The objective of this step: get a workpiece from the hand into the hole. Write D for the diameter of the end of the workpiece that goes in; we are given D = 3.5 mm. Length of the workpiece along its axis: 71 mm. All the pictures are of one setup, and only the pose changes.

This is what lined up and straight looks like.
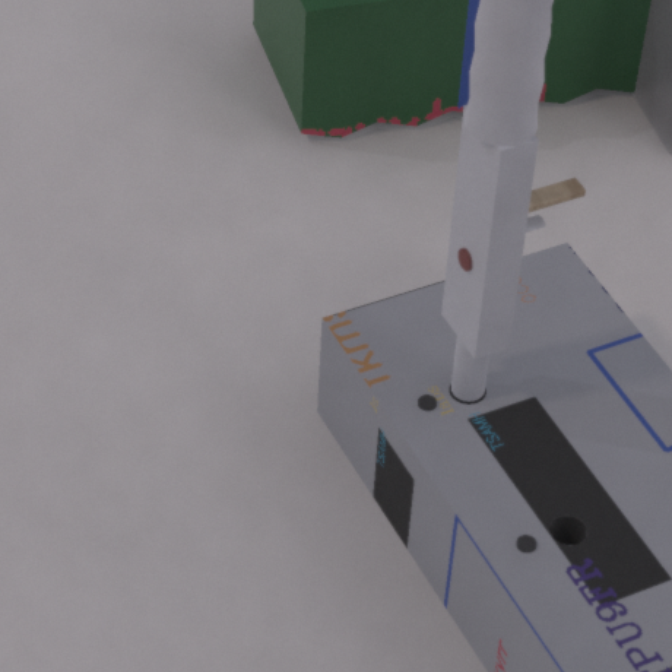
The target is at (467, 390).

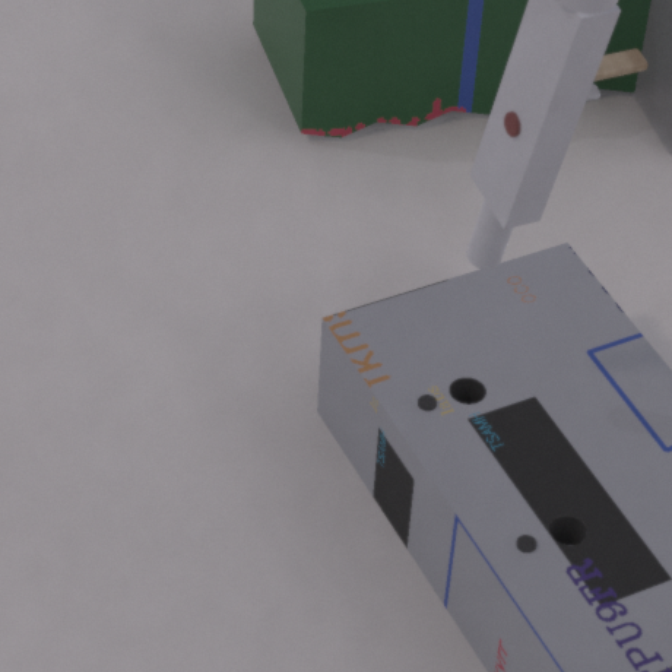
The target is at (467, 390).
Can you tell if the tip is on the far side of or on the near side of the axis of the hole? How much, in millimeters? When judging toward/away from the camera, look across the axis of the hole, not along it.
0 mm

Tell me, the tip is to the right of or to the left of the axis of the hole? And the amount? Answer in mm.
0 mm

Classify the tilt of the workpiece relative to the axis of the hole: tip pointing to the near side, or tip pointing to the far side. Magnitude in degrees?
5° to the far side
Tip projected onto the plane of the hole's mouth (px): (466, 390)
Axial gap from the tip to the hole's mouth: 19 mm

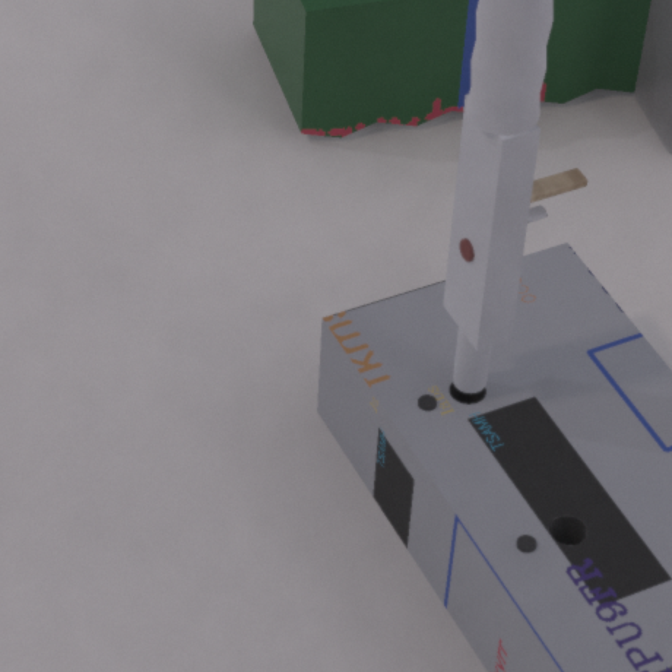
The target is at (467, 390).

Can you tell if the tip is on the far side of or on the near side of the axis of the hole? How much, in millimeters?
0 mm

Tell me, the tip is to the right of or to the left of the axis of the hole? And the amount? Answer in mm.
0 mm

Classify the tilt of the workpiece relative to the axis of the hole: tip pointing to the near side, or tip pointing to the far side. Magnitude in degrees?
0°
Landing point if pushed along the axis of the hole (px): (468, 391)
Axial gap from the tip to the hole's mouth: 1 mm

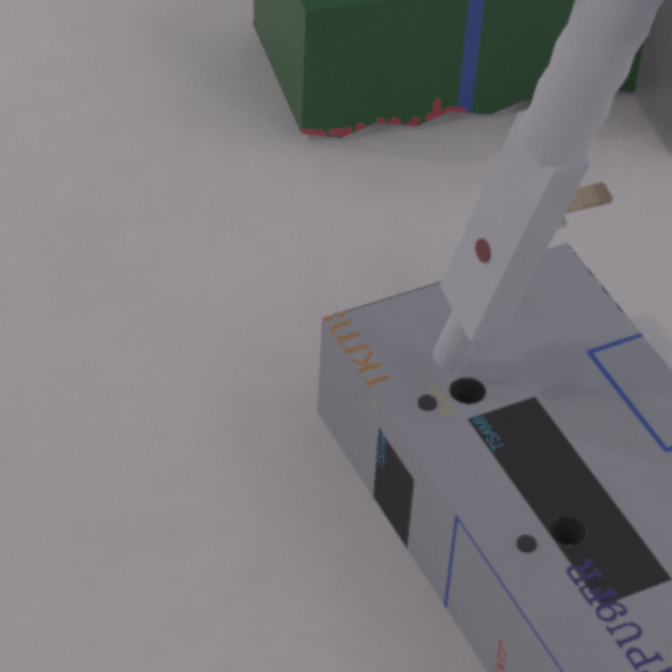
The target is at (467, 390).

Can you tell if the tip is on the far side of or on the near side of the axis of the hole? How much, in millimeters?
1 mm to the far side

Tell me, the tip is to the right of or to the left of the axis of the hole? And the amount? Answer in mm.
2 mm left

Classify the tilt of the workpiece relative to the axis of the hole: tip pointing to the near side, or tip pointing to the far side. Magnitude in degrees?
8° to the far side
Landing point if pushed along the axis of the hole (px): (446, 380)
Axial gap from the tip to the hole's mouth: 3 mm

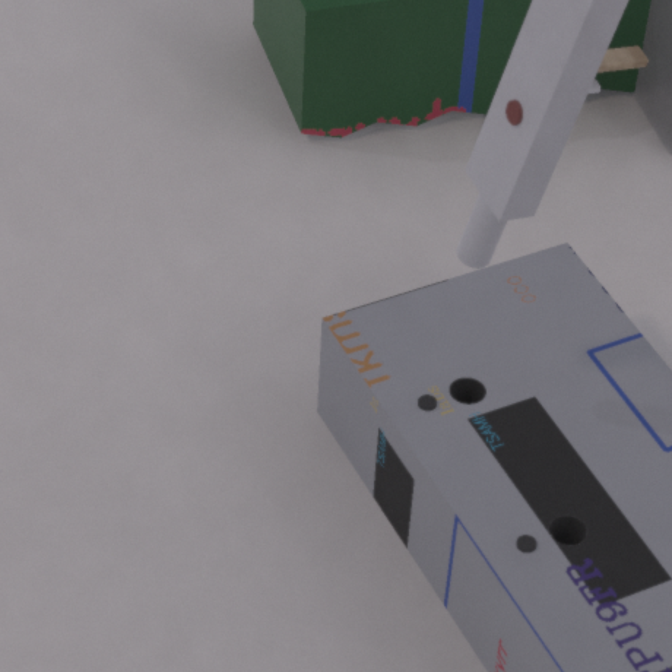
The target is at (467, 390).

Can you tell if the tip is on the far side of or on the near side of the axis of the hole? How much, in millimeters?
1 mm to the far side

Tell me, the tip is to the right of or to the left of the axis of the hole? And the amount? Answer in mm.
1 mm left
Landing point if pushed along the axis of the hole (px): (457, 384)
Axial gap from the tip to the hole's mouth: 18 mm

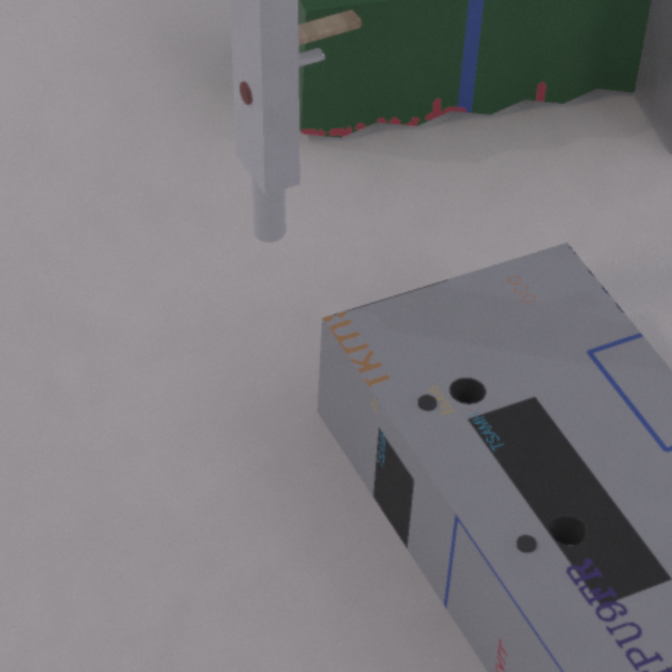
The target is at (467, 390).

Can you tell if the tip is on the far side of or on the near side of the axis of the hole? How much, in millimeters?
14 mm to the far side

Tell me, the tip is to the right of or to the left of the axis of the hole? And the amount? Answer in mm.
22 mm left

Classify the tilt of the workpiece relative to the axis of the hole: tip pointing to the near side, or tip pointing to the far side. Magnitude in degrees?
0°
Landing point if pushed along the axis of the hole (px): (268, 283)
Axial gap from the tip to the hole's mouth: 7 mm

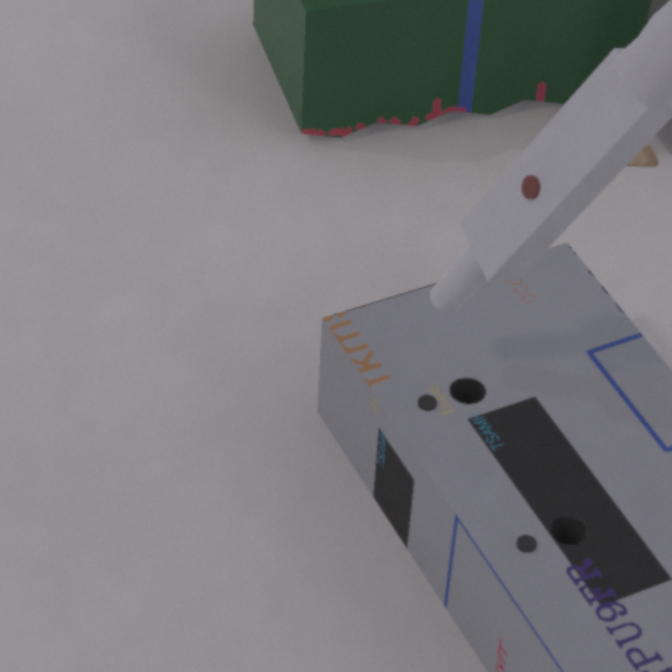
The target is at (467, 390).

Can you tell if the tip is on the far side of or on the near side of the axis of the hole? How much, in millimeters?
4 mm to the far side

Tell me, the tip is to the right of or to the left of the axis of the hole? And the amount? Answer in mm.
4 mm left

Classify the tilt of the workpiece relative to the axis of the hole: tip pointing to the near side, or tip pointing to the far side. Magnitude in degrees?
2° to the far side
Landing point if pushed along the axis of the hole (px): (437, 362)
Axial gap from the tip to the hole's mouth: 9 mm

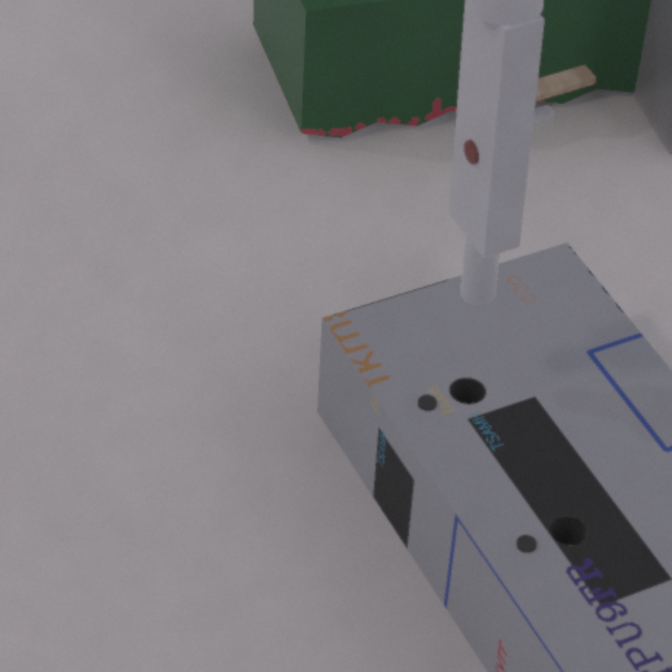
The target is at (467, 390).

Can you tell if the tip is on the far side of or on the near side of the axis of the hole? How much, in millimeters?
1 mm to the far side

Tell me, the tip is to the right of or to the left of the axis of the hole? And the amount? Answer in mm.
0 mm

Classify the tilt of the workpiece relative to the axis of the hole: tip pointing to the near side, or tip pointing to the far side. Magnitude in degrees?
0°
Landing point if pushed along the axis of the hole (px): (467, 381)
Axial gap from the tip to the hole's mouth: 12 mm
